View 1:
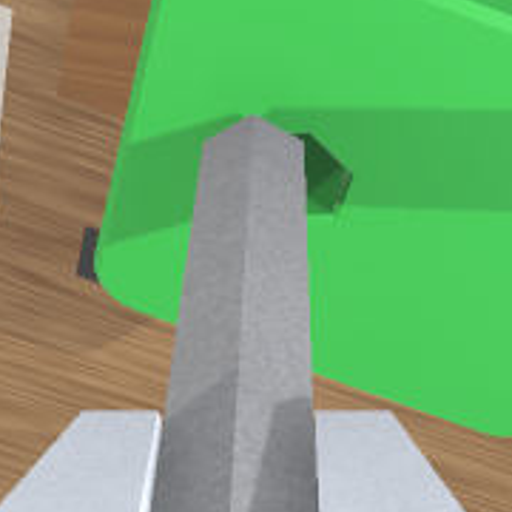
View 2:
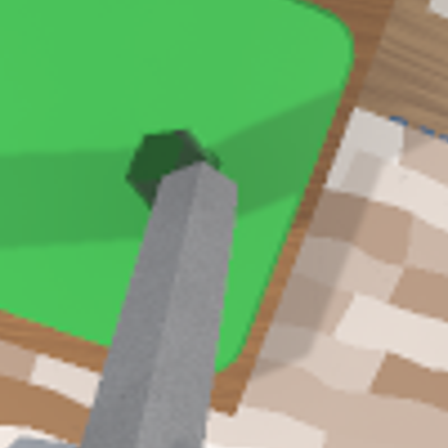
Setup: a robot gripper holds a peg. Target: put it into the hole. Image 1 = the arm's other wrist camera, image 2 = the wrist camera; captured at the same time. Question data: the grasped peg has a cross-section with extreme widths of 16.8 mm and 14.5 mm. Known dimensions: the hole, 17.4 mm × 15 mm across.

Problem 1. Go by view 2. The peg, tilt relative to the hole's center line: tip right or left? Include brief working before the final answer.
Tip at [198, 201]
50 mm back along its center line: [167, 344]
If it were straight, that would be at [250, 247]
The difference has a component of 80.5 px left
At about 6.78 px/mm, that's 80.5 / 6.78 = 11.9 mm
Its rear end leans asin(11.9 / 50) = 14° that way, so its tip points right
Answer: right
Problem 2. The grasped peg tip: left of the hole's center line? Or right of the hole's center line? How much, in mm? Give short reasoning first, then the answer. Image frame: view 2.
Tip at [198, 201], hole at [173, 170]
Gap along the axis ≈ 4.8 mm
Pushed straight in, it lands at [195, 197]
Its miss has a component of 21.1 px right
Scale that way ≈ 5.08 px/mm
Offset = 21.1 / 5.08 = 4.2 mm
Answer: right, 4.2 mm
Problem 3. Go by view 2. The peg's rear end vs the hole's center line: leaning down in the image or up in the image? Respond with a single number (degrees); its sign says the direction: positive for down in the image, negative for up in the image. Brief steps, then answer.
Tip at [198, 201]
50 mm back along its center line: [167, 344]
If it were straight, that would be at [250, 247]
The difference has a component of 98.6 px down in the image
At about 6.66 px/mm, that's 98.6 / 6.66 = 14.8 mm
Its rear end leans asin(14.8 / 50) = 17° that way, so its tip points up in the image
Answer: 17
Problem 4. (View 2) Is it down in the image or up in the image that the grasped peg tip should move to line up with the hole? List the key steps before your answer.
Tip at [198, 201], hole at [173, 170]
Gap along the axis ≈ 4.8 mm
Pushed straight in, it lands at [195, 197]
Its miss has a component of 28.1 px down in the image
Scale that way ≈ 5.09 px/mm
Offset = 28.1 / 5.09 = 5.5 mm
Answer: up
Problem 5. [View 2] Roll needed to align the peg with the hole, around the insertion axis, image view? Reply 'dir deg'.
cw 17
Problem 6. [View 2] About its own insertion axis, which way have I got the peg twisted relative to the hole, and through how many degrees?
Counterclockwise, through 17 degrees.
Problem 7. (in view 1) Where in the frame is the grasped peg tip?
[253, 169]
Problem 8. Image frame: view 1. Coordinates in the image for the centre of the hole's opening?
[292, 180]
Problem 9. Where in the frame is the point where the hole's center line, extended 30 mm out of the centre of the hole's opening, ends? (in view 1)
[246, 319]
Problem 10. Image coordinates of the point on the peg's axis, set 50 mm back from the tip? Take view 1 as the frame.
[245, 324]
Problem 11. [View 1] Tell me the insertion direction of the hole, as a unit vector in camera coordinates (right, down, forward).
[0.21, -0.76, 0.62]
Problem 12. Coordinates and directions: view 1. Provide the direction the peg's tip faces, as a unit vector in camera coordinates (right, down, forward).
[0.00, -0.53, 0.85]
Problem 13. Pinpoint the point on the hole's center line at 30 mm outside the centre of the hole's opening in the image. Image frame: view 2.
[196, 189]
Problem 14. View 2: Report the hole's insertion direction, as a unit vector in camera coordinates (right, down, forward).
[-0.22, -0.07, 0.97]
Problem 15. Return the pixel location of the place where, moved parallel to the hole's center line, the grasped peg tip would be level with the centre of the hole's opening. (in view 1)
[261, 149]
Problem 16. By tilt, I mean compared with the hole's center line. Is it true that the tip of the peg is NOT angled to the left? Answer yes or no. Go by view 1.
no
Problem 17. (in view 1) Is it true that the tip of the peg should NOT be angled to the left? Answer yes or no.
yes
